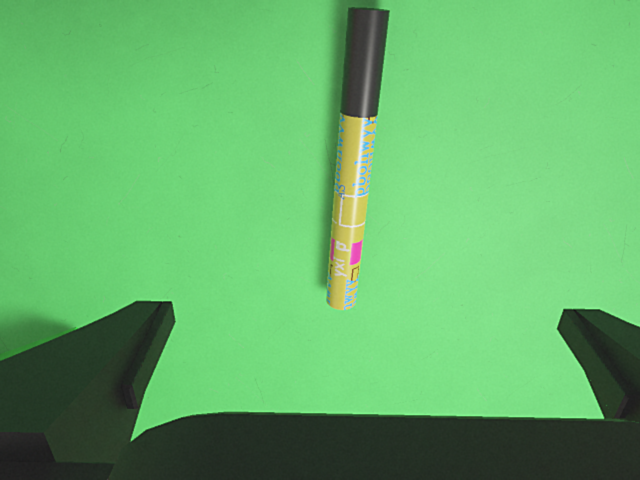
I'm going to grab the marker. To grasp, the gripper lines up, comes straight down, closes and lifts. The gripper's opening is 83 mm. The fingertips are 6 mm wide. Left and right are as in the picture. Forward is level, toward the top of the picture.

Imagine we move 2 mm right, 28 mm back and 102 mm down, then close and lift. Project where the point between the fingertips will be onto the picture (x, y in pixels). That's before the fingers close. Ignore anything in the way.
(350, 216)

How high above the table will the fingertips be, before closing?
27 mm

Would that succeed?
No.
